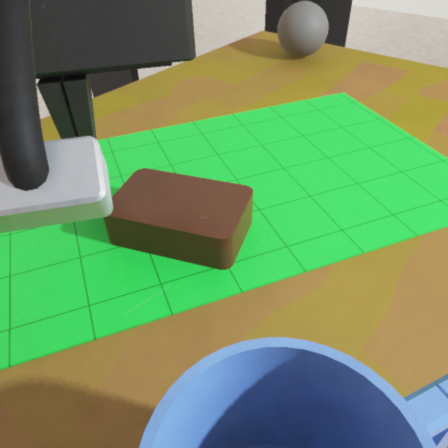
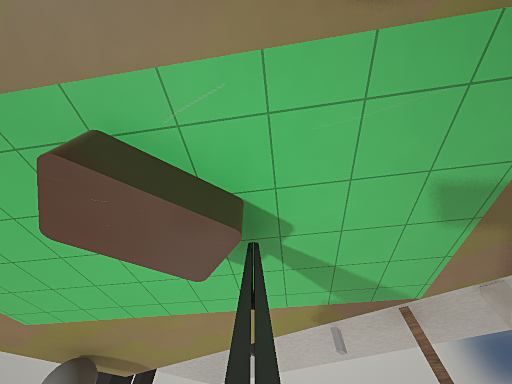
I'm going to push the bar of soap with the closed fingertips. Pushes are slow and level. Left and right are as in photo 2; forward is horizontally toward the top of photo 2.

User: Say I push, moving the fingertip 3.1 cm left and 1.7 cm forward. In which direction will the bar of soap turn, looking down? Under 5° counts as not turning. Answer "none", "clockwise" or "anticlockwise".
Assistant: none
